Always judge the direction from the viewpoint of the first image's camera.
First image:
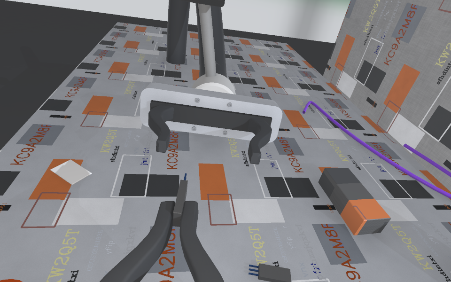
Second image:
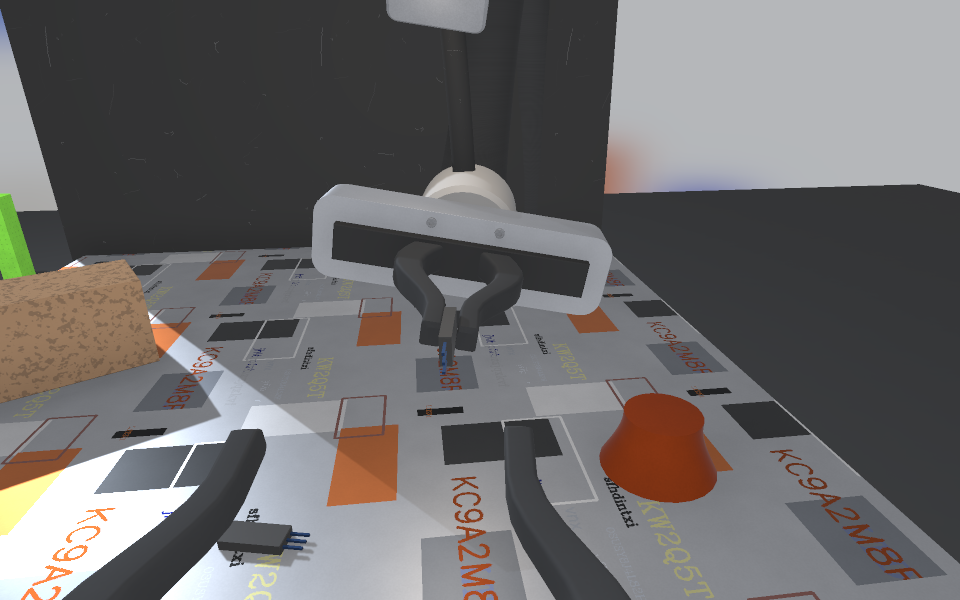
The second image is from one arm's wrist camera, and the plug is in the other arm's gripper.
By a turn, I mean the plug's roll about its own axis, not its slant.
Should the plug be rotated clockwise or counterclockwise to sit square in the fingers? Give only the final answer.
counterclockwise
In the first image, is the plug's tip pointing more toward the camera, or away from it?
away
